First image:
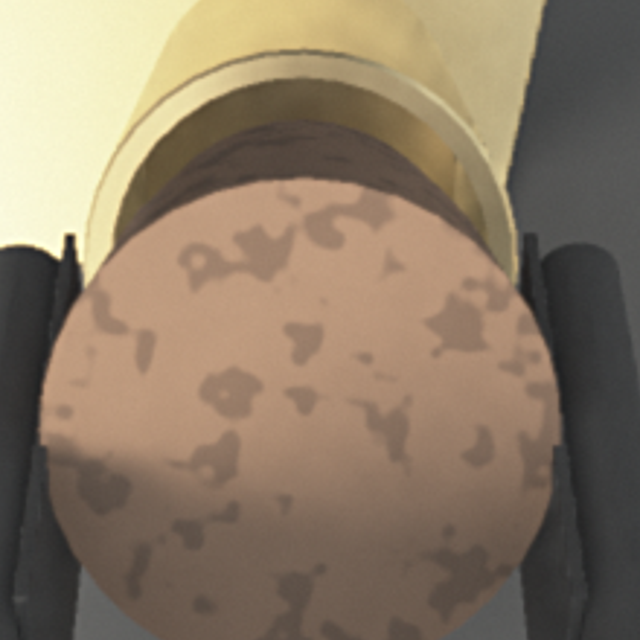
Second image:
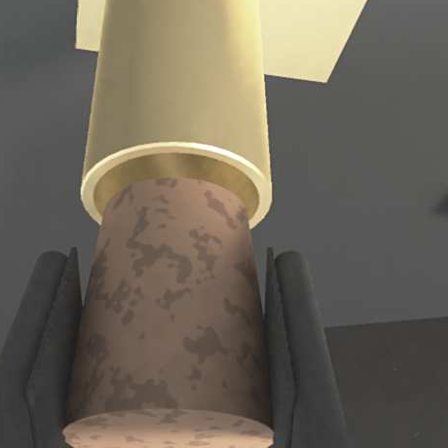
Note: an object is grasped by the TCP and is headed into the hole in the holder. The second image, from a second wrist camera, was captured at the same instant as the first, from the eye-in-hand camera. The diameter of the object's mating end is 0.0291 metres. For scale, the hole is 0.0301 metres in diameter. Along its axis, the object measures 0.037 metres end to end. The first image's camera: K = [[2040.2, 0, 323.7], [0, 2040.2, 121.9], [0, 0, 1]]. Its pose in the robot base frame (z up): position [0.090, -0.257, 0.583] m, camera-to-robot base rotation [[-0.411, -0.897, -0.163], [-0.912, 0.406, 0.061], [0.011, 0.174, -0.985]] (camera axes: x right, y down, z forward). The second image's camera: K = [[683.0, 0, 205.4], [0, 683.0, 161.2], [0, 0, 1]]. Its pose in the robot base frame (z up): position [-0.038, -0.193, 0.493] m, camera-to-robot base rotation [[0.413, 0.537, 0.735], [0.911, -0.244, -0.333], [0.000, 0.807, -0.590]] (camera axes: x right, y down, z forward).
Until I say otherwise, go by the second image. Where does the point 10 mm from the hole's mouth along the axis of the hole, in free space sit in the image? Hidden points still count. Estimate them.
[175, 251]
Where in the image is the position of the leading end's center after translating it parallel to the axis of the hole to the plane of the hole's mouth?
[176, 201]
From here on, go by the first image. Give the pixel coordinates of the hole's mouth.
[300, 265]
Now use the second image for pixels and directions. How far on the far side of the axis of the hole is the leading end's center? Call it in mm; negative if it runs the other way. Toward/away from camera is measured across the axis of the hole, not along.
-0.4
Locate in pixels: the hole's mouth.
[176, 202]
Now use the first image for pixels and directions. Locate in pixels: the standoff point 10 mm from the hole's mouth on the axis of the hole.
[300, 298]
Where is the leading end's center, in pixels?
[300, 281]
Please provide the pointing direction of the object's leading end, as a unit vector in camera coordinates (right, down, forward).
[-0.01, -0.17, 0.99]
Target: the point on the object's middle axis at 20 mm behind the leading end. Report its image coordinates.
[300, 353]
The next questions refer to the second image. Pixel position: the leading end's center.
[176, 217]
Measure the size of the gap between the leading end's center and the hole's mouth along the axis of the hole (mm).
3.5
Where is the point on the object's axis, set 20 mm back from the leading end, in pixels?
[172, 324]
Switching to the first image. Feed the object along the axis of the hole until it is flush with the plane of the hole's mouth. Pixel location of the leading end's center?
[300, 270]
